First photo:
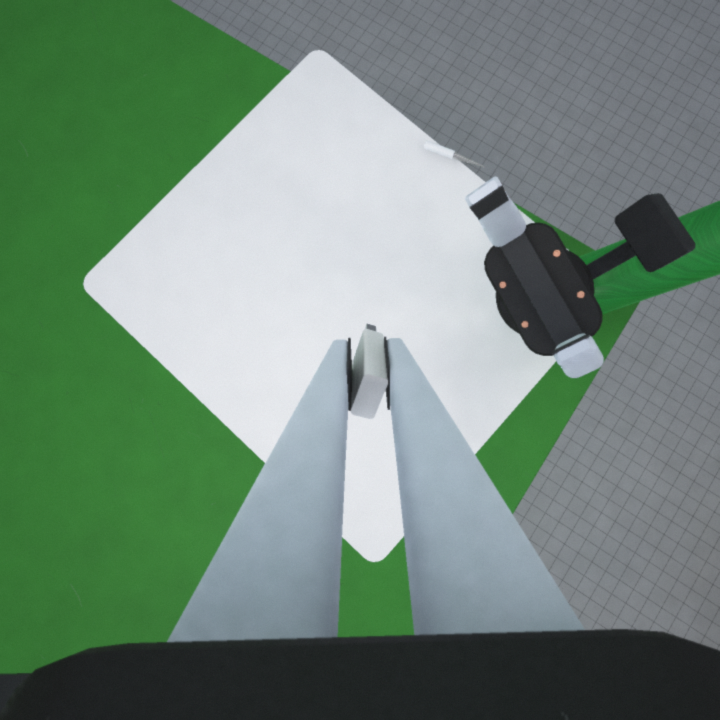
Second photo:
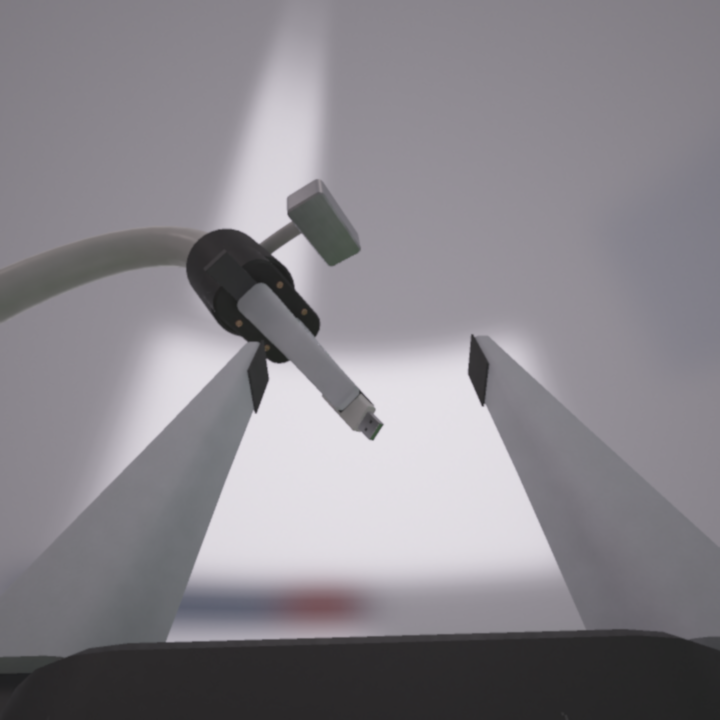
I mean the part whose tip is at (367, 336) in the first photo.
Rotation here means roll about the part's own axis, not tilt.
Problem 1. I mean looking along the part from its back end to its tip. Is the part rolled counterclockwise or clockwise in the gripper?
Clockwise
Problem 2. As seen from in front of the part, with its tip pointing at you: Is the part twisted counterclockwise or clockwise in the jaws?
Counterclockwise
